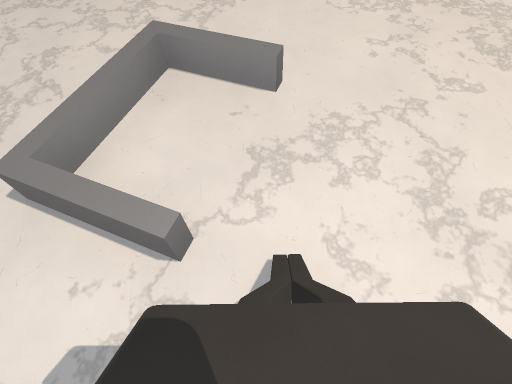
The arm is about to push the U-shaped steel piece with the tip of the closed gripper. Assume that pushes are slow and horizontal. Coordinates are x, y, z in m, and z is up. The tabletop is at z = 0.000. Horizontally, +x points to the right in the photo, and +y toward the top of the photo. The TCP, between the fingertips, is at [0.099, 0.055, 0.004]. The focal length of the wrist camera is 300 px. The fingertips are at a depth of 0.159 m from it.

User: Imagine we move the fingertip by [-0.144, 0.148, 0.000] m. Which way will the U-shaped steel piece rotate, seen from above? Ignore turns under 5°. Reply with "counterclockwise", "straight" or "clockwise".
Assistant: clockwise
